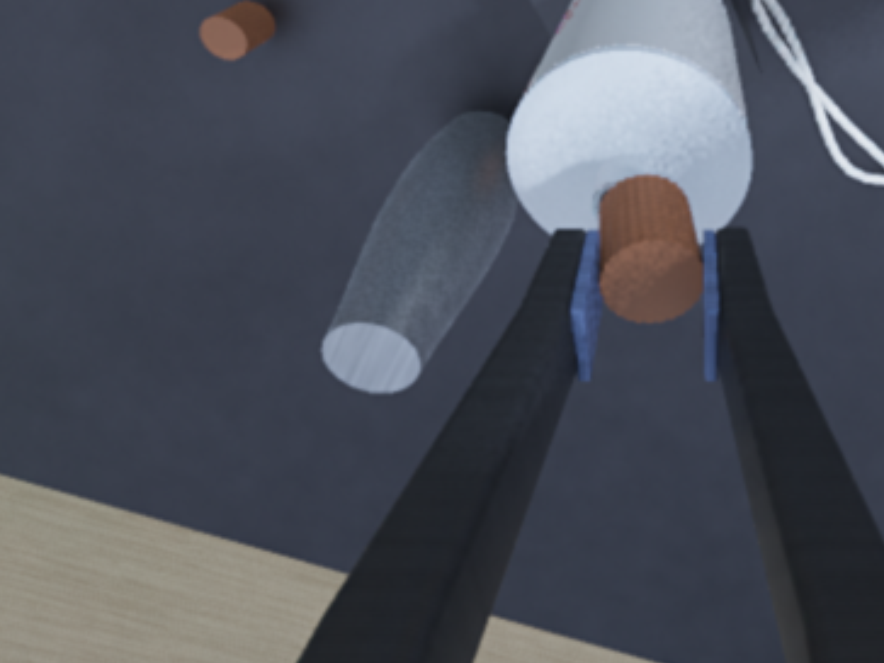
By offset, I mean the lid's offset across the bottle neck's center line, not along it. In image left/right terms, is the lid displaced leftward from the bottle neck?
No

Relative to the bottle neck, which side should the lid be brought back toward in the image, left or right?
Left

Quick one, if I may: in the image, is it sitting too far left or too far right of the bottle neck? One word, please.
right

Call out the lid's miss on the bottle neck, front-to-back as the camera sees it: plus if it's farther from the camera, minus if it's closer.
-2 mm

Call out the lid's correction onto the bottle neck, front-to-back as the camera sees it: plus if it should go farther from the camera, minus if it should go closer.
+2 mm

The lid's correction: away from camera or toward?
Away from the camera.

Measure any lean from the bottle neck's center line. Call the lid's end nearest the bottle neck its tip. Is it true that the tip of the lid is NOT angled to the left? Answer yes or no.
no

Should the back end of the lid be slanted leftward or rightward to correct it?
It should be slanted leftward.

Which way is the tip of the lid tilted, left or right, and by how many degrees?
Left, 7 degrees
